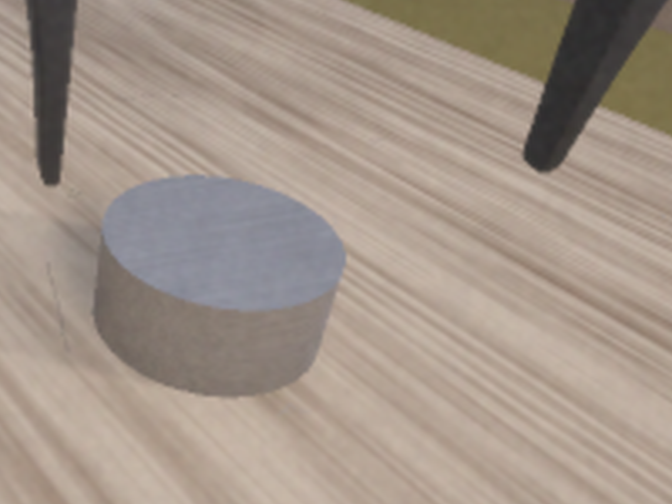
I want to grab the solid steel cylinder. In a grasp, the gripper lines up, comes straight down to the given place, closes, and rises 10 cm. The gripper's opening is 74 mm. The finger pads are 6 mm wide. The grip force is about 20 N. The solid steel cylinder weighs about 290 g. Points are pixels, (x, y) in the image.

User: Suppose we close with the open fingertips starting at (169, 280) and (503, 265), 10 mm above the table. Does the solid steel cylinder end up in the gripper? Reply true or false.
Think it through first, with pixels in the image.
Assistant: Way in: a finger hits the solid steel cylinder at (168, 243).
Answer: false
